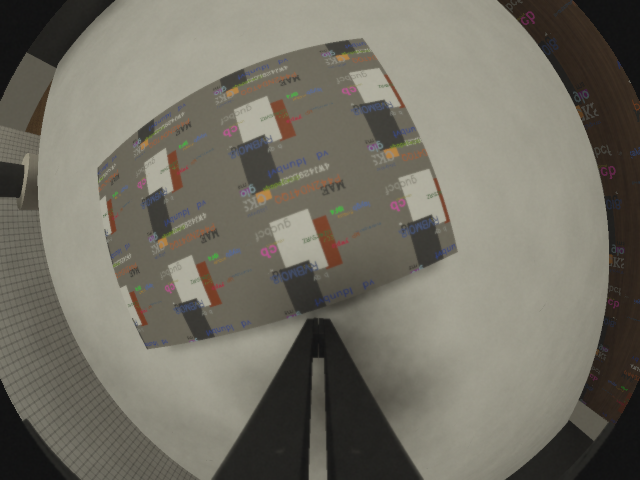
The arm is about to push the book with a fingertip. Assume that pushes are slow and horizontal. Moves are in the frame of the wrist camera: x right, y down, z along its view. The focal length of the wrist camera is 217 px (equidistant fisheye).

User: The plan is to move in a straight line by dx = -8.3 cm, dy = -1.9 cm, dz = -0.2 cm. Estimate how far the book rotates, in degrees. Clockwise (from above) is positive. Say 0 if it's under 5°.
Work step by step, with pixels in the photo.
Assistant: The push goes from [318, 329] to [173, 286].
In the photo, it goes mostly left.
The center of mass is at [232, 193]. Projected to the push's height, it's at [236, 195].
The push's line passes below the center of mass.
Pushing left, below the center of mass, turns it clockwise.
Answer: 20

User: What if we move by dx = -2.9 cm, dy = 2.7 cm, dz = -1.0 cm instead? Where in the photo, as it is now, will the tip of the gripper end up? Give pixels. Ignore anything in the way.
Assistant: [263, 378]
